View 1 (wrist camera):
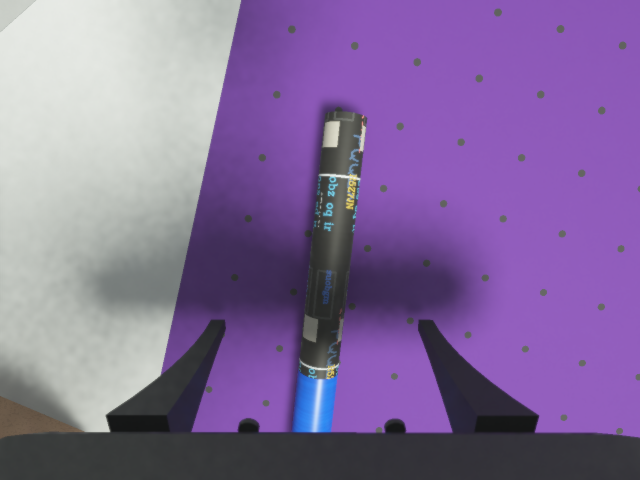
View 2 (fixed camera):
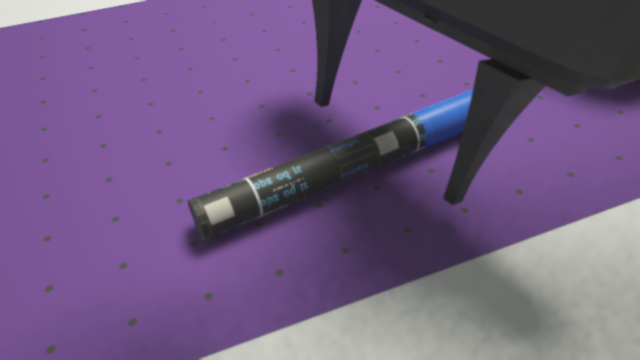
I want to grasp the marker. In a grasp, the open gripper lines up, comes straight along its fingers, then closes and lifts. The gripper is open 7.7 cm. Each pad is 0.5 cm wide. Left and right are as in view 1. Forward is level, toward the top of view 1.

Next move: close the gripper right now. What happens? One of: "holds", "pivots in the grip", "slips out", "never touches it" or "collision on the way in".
holds
